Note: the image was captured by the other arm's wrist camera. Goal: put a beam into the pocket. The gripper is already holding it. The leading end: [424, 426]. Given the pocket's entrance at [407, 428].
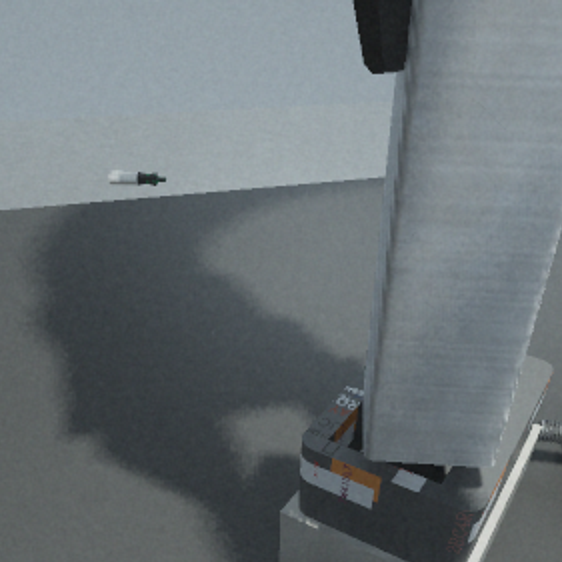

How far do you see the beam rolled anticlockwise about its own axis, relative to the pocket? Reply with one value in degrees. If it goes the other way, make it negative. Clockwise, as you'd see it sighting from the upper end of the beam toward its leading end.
+26

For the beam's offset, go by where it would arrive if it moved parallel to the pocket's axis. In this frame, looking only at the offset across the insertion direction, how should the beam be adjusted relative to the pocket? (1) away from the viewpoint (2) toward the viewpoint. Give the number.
1

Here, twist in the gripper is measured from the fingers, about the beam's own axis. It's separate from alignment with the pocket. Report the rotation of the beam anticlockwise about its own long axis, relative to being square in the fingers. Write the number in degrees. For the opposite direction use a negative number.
-24

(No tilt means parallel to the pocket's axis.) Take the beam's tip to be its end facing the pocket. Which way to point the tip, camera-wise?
Away from the camera.

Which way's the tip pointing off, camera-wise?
Toward the camera.

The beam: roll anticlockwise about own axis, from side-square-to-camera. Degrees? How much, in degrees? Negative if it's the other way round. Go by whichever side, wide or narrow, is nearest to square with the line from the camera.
+11

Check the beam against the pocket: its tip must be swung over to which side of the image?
Left
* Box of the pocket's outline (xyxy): [328, 381, 481, 484]
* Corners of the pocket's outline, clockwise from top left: [378, 381], [481, 417], [441, 484], [328, 439]
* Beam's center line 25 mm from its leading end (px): [441, 333]
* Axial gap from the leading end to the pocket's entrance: 6.3 mm
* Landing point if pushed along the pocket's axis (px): [419, 445]
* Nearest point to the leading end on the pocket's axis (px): [410, 409]
